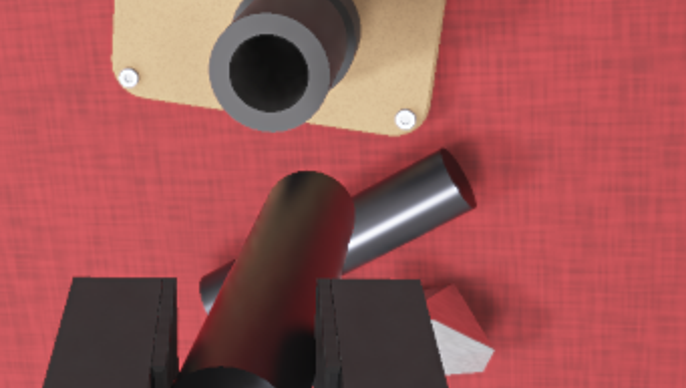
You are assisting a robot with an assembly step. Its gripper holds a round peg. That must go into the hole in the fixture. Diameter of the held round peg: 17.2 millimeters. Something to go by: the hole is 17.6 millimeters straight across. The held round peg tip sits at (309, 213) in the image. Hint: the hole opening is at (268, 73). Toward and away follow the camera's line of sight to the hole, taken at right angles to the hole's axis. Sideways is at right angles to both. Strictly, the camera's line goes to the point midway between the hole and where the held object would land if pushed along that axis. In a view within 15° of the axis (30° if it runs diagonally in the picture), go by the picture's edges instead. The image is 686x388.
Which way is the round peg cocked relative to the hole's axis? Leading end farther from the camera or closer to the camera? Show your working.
If it were straight, the round peg would be seen about 25° from end-on
It's seen about 22° from end-on
Its rear end leans 25 - 22 = 3° closer to the camera, so its leading end points farther from the camera
Answer: farther
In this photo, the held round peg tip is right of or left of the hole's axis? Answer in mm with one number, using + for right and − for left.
20.6
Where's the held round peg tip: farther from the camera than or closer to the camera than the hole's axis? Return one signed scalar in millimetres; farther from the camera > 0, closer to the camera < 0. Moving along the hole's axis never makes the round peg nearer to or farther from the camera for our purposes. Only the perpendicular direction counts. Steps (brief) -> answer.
Leading end at (309, 213), hole at (268, 73)
Gap along the axis ≈ 34.3 mm
Pushed straight in, it lands at (335, 151)
Its miss has a component of 37.0 px farther from the camera
Scale that way ≈ 4.33 px/mm
Offset = 37.0 / 4.33 = 8.5 mm
Answer: 8.5
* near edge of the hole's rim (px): (286, 39)
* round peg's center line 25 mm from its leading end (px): (289, 266)
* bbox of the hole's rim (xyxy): [228, 34, 308, 112]
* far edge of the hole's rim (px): (251, 107)
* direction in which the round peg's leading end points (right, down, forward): [0.18, -0.24, 0.95]
